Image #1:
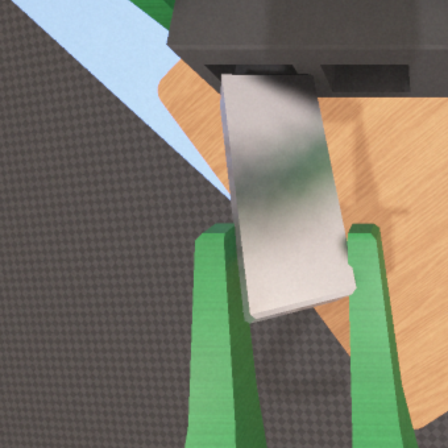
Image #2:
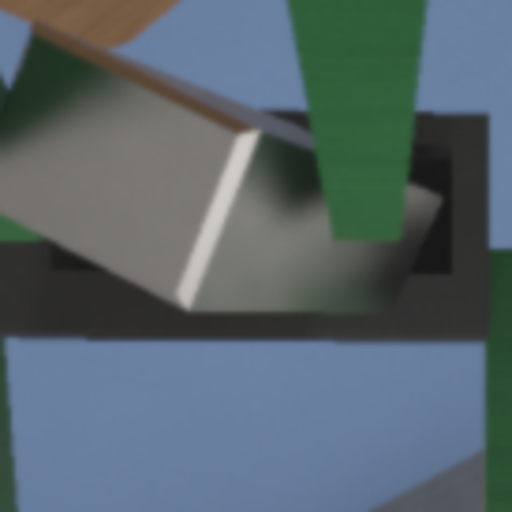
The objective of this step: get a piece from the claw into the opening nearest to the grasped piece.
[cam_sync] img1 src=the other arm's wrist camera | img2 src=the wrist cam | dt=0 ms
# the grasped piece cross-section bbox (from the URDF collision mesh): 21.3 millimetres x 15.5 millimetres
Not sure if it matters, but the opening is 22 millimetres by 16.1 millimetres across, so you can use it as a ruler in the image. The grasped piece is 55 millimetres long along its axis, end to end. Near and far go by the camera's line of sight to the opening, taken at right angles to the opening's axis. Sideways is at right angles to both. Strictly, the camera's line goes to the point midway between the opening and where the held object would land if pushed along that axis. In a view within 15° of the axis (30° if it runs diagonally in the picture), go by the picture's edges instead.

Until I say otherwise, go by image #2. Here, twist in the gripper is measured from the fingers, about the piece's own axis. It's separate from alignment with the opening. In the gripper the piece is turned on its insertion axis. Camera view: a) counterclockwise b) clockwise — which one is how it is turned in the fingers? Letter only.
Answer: b
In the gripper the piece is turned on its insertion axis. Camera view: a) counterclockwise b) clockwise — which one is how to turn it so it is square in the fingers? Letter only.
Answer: a
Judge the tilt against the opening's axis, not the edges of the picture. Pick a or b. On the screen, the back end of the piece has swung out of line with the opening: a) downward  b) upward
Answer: a
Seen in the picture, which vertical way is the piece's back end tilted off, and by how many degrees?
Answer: Down, 2°
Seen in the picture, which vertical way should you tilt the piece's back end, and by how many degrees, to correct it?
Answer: Up, 2°
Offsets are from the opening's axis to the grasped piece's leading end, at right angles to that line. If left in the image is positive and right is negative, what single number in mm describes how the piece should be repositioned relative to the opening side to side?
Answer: -2.4 mm
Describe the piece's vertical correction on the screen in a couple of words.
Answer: Move it up
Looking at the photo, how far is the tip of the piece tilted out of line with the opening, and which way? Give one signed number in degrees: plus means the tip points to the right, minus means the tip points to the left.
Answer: 15°
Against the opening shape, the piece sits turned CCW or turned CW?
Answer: CW
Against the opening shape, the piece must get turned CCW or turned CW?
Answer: CCW
